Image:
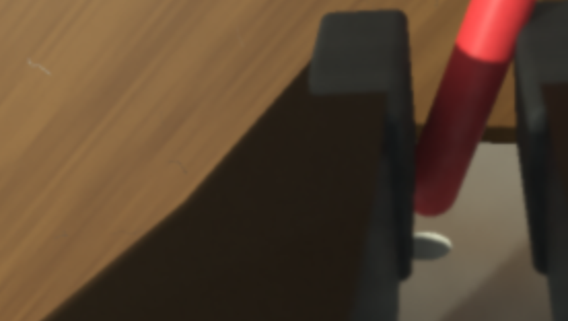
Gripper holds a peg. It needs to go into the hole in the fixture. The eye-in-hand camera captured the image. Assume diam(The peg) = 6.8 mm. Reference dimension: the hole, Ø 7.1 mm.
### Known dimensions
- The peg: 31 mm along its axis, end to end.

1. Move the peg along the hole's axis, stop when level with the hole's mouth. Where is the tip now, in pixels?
(421, 260)
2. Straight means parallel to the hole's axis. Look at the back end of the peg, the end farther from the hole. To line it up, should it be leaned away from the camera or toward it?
Away
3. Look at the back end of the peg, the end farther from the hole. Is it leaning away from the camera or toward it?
Toward it
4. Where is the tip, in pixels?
(421, 211)
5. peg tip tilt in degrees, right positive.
-18
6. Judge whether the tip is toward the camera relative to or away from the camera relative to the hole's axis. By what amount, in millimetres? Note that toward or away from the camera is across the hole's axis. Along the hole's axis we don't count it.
toward, 3.4 mm
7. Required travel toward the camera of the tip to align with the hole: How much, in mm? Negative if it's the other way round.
-3.4
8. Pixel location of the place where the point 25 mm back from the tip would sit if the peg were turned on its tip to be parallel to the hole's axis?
(422, 14)
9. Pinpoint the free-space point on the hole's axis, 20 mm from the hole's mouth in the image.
(424, 98)
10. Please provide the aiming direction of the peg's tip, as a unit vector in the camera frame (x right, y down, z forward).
[-0.33, 0.88, 0.33]
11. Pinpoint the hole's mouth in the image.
(423, 246)
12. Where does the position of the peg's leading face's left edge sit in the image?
(409, 207)
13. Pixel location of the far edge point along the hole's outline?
(423, 232)
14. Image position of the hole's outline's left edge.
(395, 246)
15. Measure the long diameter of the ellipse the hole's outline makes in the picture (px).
56 px
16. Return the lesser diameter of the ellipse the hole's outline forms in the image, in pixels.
28 px
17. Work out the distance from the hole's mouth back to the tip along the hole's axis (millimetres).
6.7 mm
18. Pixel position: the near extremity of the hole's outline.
(423, 260)
